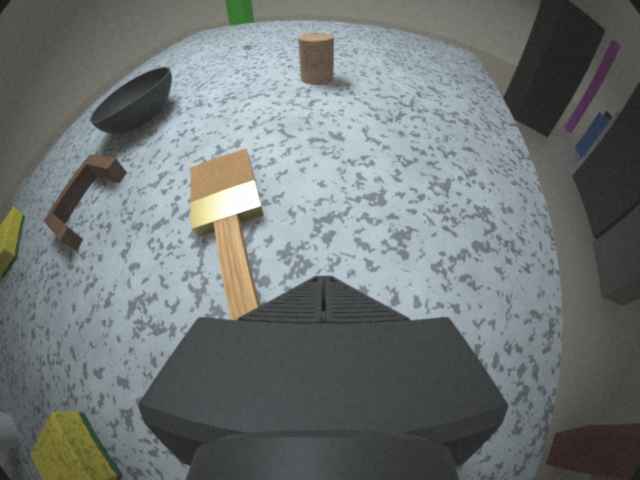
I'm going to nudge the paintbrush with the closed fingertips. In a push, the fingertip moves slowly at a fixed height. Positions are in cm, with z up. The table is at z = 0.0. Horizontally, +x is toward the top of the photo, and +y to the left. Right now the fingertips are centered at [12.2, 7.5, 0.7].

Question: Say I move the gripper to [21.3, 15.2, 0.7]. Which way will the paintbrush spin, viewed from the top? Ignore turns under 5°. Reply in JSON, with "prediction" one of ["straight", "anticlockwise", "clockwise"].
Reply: {"prediction": "anticlockwise"}
